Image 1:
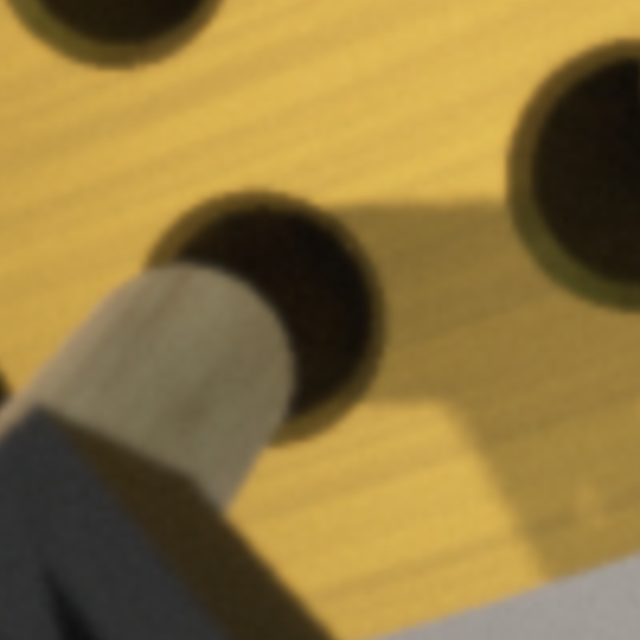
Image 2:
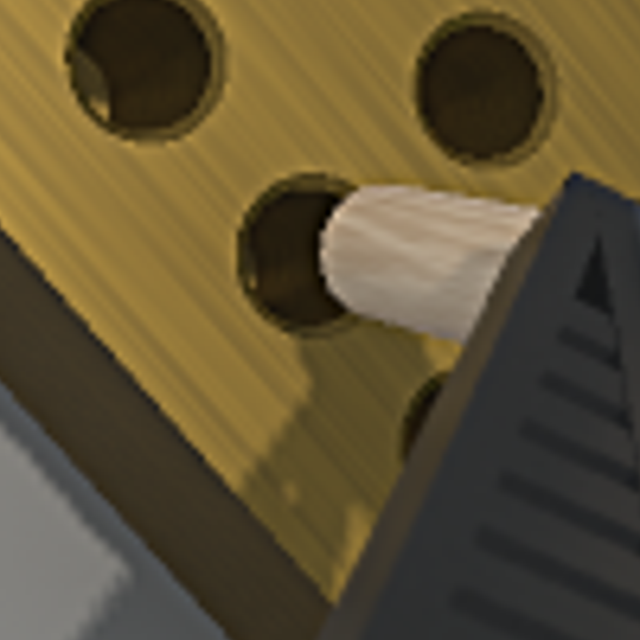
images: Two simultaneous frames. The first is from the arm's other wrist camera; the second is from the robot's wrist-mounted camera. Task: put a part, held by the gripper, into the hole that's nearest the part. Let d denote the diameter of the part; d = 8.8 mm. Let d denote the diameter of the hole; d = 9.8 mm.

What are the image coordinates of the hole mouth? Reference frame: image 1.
(258, 319)

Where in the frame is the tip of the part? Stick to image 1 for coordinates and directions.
(182, 373)

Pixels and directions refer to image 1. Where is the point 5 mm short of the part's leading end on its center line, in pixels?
(158, 406)

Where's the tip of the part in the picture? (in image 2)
(383, 251)

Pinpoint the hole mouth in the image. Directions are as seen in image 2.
(314, 256)

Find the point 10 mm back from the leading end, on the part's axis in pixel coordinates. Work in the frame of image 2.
(449, 266)

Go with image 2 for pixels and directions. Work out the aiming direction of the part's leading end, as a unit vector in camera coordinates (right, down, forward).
[-0.39, -0.08, 0.92]

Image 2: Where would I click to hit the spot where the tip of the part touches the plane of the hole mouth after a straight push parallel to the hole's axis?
(323, 260)

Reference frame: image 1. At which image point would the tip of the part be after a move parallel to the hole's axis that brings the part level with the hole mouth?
(269, 308)

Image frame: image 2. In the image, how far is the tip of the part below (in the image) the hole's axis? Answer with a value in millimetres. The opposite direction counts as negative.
0.4

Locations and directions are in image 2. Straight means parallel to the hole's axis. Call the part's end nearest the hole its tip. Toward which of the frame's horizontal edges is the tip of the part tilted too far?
Toward the top edge

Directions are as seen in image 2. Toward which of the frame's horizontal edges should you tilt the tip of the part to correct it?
Toward the bottom edge

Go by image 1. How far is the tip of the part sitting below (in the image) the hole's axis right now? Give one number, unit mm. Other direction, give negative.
-0.5
